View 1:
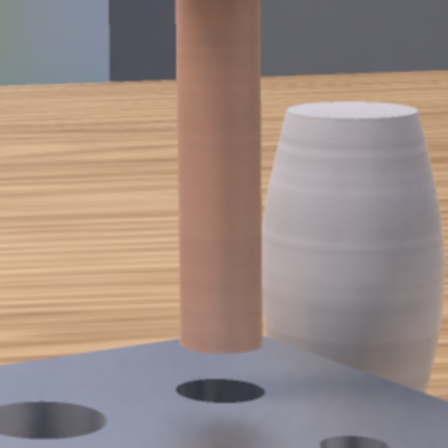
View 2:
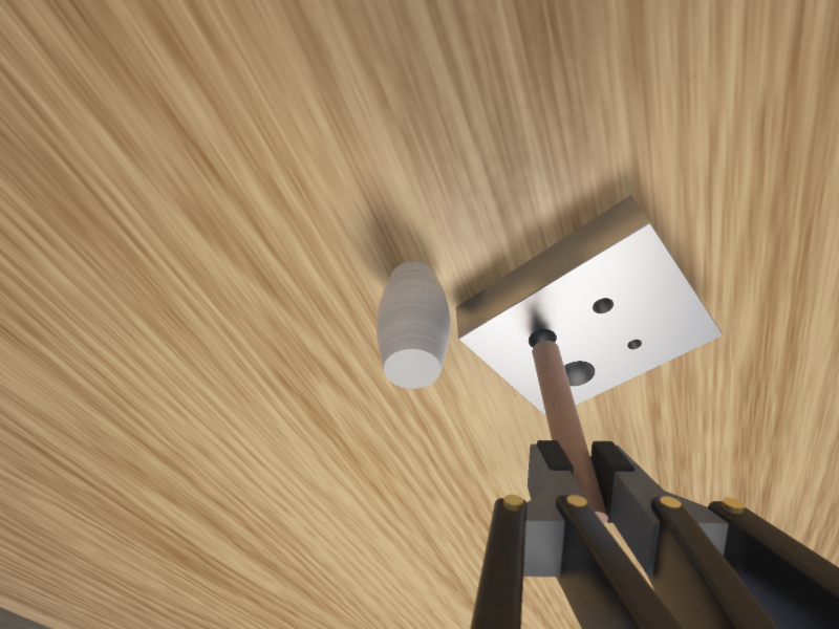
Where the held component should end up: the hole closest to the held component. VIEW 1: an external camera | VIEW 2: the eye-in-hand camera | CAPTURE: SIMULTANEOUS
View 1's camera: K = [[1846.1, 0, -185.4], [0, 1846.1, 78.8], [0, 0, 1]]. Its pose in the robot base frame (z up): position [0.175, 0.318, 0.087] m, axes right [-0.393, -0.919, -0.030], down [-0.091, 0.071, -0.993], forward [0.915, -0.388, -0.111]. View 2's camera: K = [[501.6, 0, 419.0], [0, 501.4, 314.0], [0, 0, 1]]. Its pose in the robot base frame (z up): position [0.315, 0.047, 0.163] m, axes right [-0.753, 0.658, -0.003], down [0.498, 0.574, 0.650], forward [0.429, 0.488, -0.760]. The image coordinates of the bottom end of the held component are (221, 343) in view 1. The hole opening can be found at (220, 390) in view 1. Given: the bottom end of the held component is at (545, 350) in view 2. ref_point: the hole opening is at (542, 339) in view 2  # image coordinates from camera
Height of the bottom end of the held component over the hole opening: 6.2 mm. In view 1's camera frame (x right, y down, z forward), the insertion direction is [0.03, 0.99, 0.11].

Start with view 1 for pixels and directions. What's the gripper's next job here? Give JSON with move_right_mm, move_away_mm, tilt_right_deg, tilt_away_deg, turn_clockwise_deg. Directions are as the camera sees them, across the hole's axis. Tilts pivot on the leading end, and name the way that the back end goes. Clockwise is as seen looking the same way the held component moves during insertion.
{"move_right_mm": -0.2, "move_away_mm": 0.0, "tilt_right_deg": 0, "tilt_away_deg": 0, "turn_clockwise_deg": 0}
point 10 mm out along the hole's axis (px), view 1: (219, 314)
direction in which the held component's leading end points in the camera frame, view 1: [0.03, 0.99, 0.10]
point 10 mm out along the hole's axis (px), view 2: (547, 357)
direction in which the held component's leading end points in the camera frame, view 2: [0.01, -0.65, 0.76]
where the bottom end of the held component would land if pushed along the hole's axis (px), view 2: (542, 339)
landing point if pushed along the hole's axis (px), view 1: (221, 390)
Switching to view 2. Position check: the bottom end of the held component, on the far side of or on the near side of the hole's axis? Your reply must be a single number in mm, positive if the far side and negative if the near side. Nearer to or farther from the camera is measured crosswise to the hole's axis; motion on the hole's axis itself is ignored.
-0.2
